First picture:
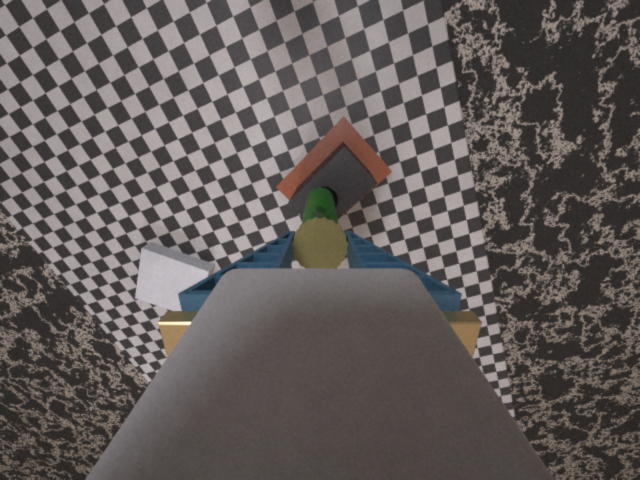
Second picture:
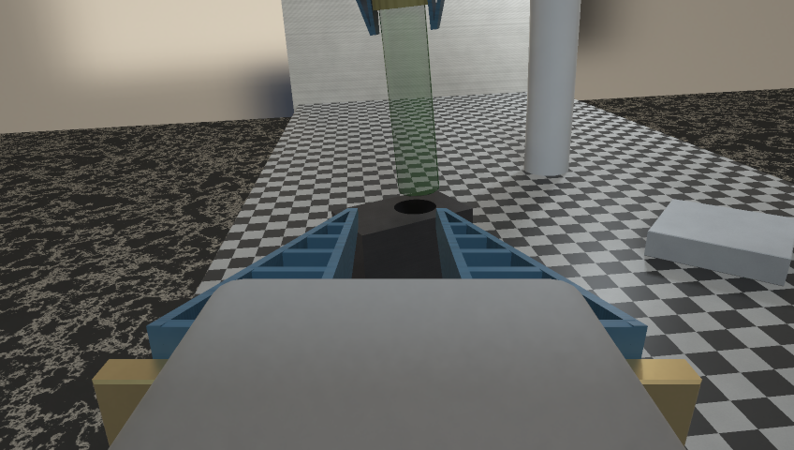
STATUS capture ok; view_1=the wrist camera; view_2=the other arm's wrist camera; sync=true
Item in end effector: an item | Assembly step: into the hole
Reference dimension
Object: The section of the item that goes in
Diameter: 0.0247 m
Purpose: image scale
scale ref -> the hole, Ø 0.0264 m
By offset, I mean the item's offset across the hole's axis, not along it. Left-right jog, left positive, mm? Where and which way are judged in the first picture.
-4.0 mm

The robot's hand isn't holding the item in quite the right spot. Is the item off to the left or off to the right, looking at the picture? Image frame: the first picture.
It's off to the left.

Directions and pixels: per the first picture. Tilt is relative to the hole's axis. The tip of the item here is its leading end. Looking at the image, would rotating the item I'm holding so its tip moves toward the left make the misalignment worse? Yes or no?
Yes

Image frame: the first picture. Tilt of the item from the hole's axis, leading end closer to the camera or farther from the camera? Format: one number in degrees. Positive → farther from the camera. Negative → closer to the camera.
+2

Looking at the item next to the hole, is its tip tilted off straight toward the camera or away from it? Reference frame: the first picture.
Its tip is tilted off away from the camera.

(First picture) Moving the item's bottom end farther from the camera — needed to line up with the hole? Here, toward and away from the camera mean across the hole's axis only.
Yes

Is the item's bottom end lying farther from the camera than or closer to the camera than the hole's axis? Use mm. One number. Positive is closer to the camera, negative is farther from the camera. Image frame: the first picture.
+2.2
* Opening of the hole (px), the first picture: (324, 200)
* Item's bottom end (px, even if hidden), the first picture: (320, 200)
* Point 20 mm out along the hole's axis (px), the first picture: (323, 206)
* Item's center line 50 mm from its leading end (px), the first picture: (320, 216)
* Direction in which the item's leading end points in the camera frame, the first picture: [0.00, -0.37, 0.93]
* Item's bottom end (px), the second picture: (419, 189)
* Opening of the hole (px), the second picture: (415, 206)
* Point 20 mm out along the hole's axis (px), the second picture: (414, 175)
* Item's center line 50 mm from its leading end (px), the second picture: (411, 107)
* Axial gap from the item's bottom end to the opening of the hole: 12.0 mm
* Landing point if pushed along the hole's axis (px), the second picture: (419, 208)
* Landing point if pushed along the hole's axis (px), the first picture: (320, 197)

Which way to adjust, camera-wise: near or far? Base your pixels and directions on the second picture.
Far.

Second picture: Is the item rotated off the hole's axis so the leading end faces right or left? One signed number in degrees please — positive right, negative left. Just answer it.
+4

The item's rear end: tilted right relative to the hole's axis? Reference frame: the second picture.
No
